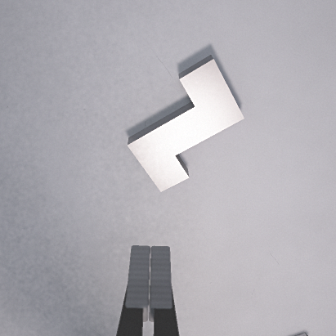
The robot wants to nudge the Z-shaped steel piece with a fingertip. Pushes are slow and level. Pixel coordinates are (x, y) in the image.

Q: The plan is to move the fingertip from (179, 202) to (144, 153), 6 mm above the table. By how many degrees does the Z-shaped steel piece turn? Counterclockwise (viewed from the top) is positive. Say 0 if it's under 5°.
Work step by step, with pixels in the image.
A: In the image, it goes mostly up.
The center of mass is at (184, 128).
The push's line passes left of the center of mass.
Pushing up, left of the center of mass, turns it clockwise.
Answer: -28
